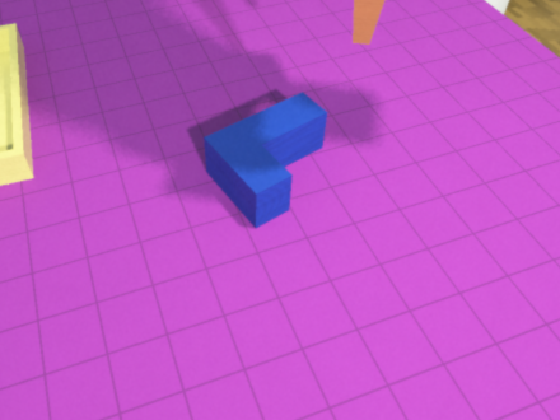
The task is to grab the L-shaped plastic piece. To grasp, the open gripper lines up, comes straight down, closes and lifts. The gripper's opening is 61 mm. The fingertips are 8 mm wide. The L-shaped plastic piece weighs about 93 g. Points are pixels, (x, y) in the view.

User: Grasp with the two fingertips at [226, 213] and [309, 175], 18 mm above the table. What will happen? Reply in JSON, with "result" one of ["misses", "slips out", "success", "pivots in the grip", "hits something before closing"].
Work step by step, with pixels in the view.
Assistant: Way in: clear.
The fingers overlap it by 15 mm from their tips.
Width at the pads: 27 mm
Once gripped, the pads press on it about 5° from head-on.
Weight: about 93 g
Center of mass: [264, 154], 37 mm horizontally from the middle of where it's gripped
The pads can hold that.
Answer: {"result": "success"}
